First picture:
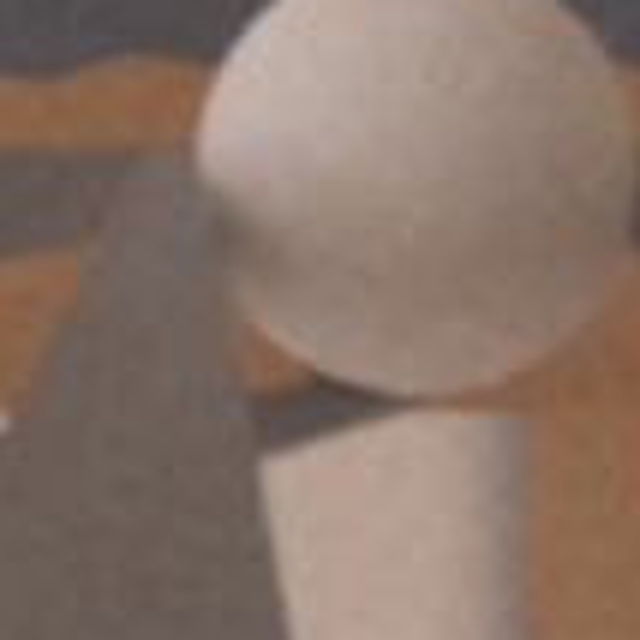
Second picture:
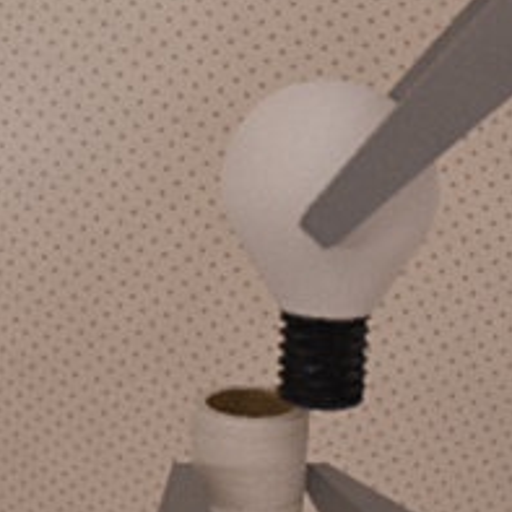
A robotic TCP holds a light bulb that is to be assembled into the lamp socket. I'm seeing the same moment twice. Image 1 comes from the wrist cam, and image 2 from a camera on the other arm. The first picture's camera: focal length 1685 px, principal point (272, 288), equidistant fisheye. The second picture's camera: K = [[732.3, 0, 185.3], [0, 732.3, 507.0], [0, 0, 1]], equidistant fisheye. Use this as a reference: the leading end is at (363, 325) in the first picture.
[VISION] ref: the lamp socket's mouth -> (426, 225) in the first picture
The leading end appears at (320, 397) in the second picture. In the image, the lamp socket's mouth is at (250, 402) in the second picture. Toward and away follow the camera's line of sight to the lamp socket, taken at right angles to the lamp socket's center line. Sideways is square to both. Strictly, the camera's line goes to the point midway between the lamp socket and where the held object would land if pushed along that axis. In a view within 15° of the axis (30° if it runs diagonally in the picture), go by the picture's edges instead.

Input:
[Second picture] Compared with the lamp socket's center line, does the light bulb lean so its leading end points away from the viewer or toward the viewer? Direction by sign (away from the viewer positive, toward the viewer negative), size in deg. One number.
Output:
0
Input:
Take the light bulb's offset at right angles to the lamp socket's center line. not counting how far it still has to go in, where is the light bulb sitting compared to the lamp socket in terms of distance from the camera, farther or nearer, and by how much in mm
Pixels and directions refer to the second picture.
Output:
nearer, 8.3 mm
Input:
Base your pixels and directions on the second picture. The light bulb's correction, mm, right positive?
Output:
-13.3 mm
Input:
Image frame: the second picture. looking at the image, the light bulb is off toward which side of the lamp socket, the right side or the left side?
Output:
the right side
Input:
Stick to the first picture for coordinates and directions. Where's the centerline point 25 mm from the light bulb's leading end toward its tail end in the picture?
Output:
(396, 235)
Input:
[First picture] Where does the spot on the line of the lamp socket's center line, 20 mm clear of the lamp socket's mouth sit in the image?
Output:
(455, 150)
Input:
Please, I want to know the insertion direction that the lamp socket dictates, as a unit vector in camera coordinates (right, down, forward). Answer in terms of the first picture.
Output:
[-0.07, 0.35, 0.93]
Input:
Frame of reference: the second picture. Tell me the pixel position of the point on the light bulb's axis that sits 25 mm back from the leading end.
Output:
(327, 263)
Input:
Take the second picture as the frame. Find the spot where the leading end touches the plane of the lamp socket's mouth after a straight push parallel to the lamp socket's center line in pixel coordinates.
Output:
(318, 420)
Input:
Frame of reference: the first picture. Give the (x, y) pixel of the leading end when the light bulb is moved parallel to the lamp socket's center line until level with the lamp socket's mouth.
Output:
(358, 339)
